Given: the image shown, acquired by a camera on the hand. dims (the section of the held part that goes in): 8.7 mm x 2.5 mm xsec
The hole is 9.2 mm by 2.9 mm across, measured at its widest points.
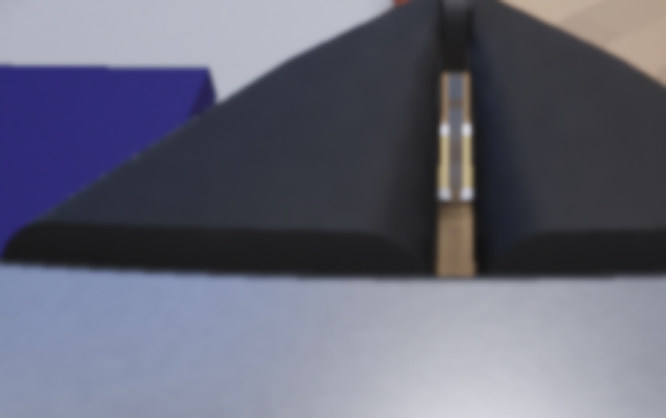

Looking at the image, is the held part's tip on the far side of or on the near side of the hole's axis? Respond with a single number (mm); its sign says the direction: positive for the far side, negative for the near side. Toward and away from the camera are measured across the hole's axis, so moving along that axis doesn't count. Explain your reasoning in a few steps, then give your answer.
Tip at (455, 197), hole at (455, 160)
Gap along the axis ≈ 1.1 mm
Pushed straight in, it lands at (455, 202)
Its miss has a component of 41.7 px to the near side
Scale that way ≈ 3.99 px/mm
Offset = 41.7 / 3.99 = 10.5 mm
Answer: -10.5
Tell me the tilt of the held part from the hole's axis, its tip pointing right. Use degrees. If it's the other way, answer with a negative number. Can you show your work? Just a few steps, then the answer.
Tip at (455, 197)
30 mm back along its center line: (455, 61)
If it were straight, that would be at (455, 61)
The difference has a component of 0.0 px right
At about 6.5 px/mm, that's 0.0 / 6.5 = 0.0 mm
Its tail end leans asin(0.0 / 30) = 0° that way
Answer: 0
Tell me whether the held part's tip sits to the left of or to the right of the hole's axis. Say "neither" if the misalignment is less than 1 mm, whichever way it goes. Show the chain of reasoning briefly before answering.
Tip at (455, 197), hole at (455, 160)
Gap along the axis ≈ 1.1 mm
Pushed straight in, it lands at (455, 202)
Its miss has a component of 0.2 px left
Scale that way ≈ 5.67 px/mm
Offset = 0.2 / 5.67 = 0.0 mm
Answer: neither
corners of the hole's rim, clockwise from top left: (447, 143), (463, 143), (464, 178), (447, 178)
